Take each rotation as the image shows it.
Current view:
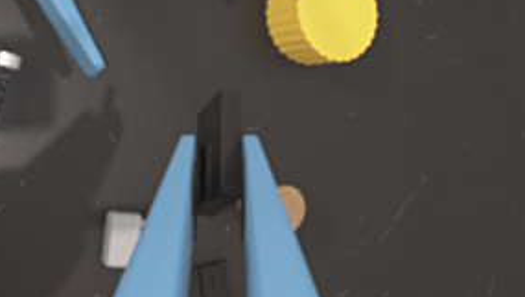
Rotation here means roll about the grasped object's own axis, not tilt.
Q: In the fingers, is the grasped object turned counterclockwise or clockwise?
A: clockwise
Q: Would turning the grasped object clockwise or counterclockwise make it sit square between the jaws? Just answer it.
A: counterclockwise
